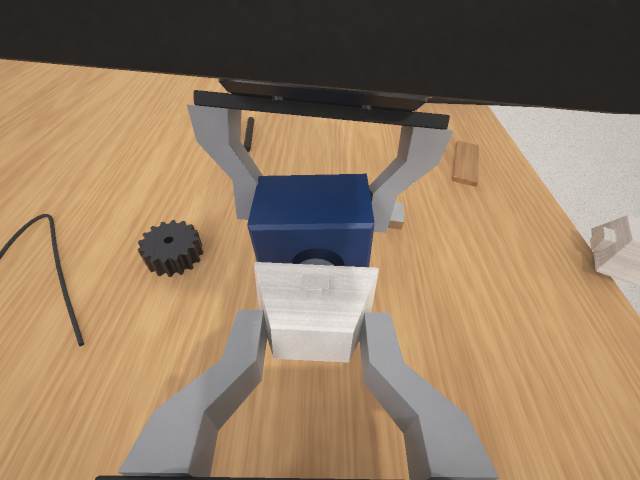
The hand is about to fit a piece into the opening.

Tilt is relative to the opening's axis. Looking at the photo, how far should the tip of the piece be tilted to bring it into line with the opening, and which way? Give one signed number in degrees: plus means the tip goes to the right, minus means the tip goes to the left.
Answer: -2°
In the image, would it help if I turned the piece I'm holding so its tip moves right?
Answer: No
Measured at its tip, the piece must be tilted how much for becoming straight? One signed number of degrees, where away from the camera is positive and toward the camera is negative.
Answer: -10°
